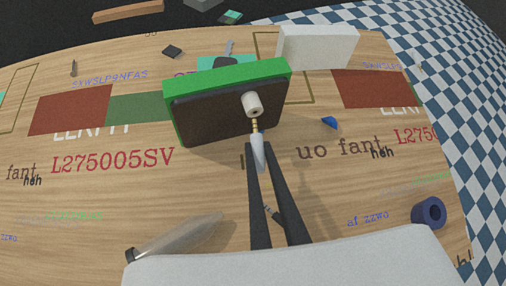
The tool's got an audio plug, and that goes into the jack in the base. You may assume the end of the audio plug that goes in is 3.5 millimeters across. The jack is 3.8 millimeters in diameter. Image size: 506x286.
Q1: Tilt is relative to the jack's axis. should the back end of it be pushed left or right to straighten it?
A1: right
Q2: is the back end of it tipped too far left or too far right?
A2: left
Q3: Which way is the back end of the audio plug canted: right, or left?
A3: It's canted left.
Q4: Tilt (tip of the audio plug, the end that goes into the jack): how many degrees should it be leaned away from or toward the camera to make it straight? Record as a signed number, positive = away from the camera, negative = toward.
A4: -5.3°
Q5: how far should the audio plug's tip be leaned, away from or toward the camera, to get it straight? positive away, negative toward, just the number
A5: -5.3°
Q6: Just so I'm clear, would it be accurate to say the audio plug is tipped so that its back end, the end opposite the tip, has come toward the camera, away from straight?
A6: Yes
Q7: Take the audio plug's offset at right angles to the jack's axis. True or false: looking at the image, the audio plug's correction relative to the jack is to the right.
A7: True
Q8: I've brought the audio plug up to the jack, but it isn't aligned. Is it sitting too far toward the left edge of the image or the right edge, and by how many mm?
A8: The left edge, 3 mm
